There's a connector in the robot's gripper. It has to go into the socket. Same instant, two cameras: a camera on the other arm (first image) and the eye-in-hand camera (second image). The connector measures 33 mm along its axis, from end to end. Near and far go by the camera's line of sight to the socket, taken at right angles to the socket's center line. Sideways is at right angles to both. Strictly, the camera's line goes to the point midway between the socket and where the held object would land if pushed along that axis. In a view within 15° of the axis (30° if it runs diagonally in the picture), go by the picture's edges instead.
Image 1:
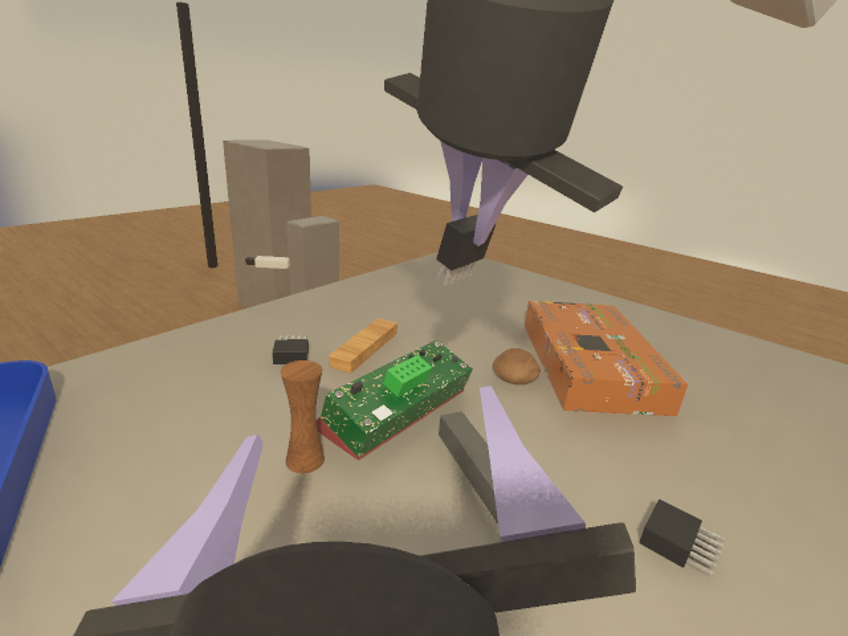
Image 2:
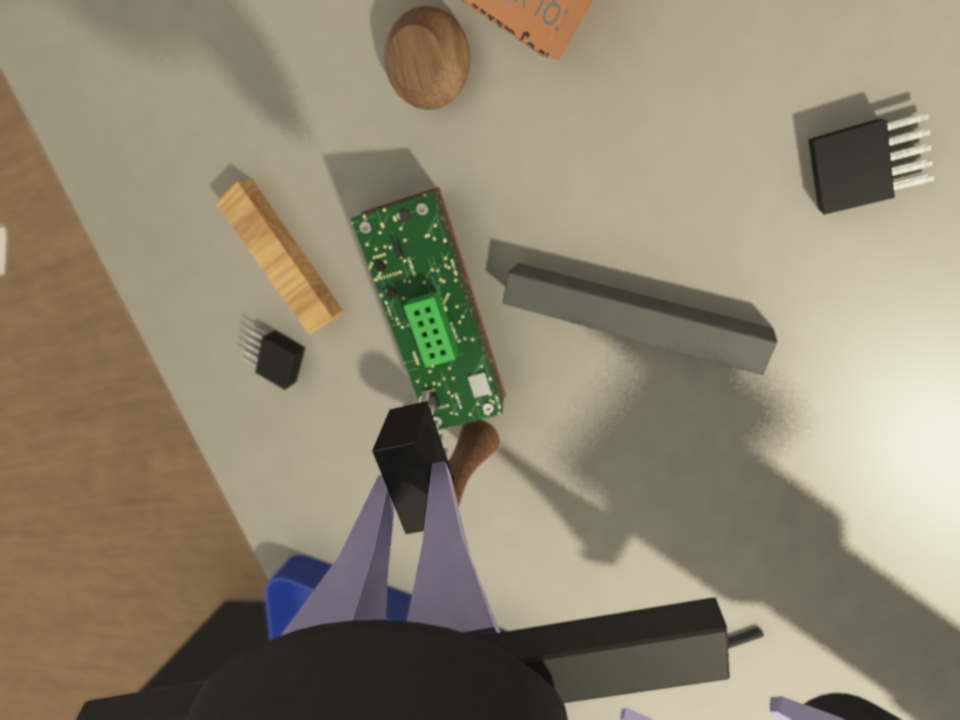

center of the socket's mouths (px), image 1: [410, 368]
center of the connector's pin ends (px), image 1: [454, 277]
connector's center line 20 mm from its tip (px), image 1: [464, 245]
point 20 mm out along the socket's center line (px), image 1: [419, 345]
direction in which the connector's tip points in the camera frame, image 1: [-0.23, 0.76, 0.61]
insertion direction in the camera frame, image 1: [-0.28, 0.78, 0.56]
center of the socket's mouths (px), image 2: [429, 333]
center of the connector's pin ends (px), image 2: [428, 423]
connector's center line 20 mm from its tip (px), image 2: [418, 461]
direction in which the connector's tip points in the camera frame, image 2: [0.06, -0.40, 0.92]
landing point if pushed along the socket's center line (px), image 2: [457, 342]
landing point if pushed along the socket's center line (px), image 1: [413, 382]

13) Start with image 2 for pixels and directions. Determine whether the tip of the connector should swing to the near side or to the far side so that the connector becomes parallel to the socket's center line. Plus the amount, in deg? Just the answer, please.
4 deg to the far side

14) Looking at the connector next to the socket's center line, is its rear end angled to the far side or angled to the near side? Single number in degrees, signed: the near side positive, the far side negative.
-4

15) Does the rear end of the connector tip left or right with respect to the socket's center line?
right

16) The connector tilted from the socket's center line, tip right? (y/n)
no

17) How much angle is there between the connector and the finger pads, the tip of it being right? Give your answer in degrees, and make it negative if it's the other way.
+1

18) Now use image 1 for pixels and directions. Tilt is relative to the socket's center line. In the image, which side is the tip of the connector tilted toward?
Right

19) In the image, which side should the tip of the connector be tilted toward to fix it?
Left
